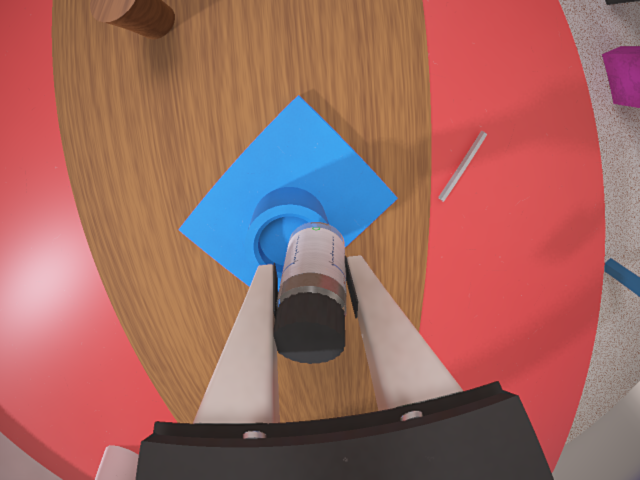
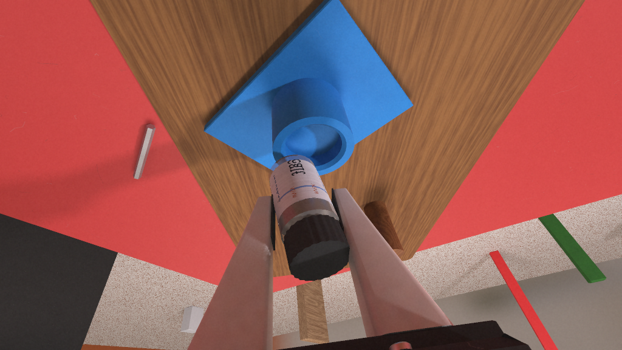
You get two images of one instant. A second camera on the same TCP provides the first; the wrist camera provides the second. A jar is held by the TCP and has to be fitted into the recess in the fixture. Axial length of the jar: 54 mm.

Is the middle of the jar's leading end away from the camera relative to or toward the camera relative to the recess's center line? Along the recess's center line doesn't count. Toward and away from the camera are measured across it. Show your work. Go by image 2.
Image 2: leading end at (291, 172), recess at (314, 150)
Image 1: leading end at (317, 242), recess at (289, 248)
Let g be the gap along the axis, d the offset away from image 2's camera, and s the offset to the right in image 2
s ≈ -12.8 mm
In image 2 it looks 9.3 mm out along the axis: 0.71 g + 0.71 d + 0.05 s = 9.3
In image 1 it looks -2.2 mm out along the axis: 0.42 g - 0.9 d + 0.13 s = -2.2
Solving: g = 9.1 mm, d = 4.9 mm
So: Away
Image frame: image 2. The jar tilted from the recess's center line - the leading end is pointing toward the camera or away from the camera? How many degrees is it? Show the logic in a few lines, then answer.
If it were straight, the jar would be seen about 49° from end-on
It's seen about 38° from end-on
Its back end leans 49 - 38 = 11° toward the camera, so its leading end points away from the camera
So: 11° away
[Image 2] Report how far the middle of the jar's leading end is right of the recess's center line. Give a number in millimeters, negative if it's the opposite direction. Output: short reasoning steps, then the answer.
Leading end at (291, 172), recess at (314, 150)
Gap along the axis ≈ 9.1 mm
Pushed straight in, it lands at (290, 159)
Its miss has a component of 24.5 px left
Scale that way ≈ 1.9 px/mm
Offset = 24.5 / 1.9 = 12.9 mm
So: -12.9
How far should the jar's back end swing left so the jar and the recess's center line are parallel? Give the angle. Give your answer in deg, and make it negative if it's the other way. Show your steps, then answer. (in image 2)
Leading end at (291, 172)
50 mm back along its center line: (318, 253)
If it were straight, that would be at (300, 270)
The difference has a component of 21.0 px right
At about 2.67 px/mm, that's 21.0 / 2.67 = 7.9 mm
Its back end leans asin(7.9 / 50) = 9° that way, so its leading end points left
So: 9
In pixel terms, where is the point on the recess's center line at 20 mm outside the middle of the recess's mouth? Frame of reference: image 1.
(289, 268)
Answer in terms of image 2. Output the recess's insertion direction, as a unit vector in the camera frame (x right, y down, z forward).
[-0.11, -0.76, 0.64]
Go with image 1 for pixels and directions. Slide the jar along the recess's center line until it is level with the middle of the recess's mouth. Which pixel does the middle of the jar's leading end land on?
(315, 234)
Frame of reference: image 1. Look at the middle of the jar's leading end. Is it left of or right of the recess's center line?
Right
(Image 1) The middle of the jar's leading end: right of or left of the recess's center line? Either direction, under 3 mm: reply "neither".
Right
